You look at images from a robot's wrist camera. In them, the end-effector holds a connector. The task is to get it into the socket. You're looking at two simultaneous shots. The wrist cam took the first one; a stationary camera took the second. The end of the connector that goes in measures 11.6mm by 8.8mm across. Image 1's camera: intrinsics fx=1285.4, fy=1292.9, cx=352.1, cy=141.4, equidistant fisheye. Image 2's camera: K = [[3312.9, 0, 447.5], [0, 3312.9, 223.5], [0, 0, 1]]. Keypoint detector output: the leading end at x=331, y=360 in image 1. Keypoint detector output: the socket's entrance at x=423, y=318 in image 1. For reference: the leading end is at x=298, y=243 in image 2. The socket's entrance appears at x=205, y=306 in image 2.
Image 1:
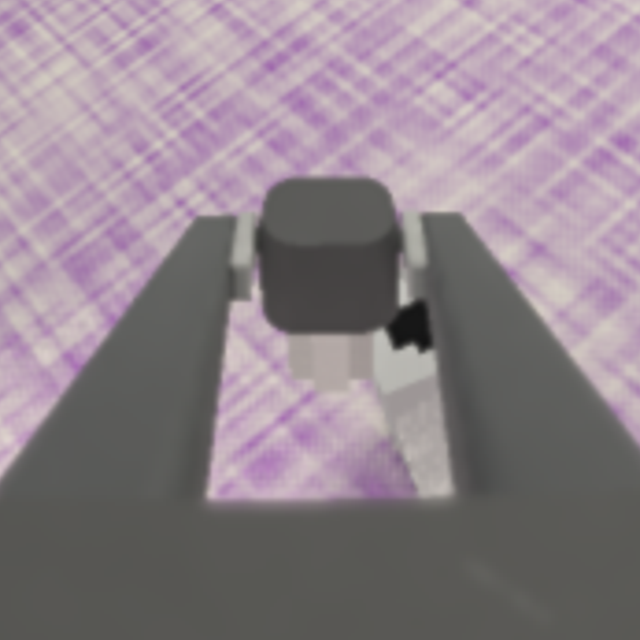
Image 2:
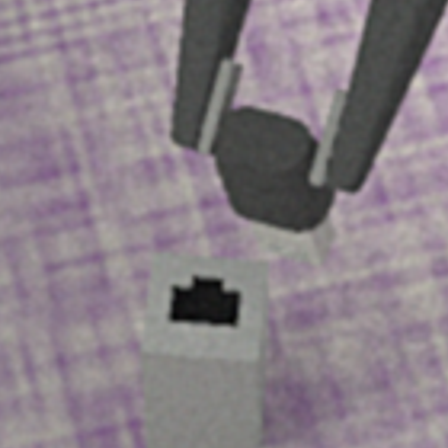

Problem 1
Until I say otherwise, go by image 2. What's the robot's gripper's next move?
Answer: Swing the connector's top 11.0° right and 2.8° closer to the camera, pivoting on its leading end. Turn it 18.4° counterclockwise, as seen from its top. Move the connector 16.2 mm left and 6.3 mm closer to the camera. Then guide it straight in.
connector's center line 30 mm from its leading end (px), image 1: x=328, y=228
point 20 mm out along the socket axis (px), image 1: x=402, y=243
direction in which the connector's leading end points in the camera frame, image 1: [0.00, 0.68, 0.74]
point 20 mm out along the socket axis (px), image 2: x=203, y=251
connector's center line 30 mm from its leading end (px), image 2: x=265, y=150
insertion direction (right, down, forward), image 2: [-0.05, 0.49, 0.87]
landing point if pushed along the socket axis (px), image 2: x=298, y=274
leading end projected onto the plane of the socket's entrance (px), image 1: x=346, y=397
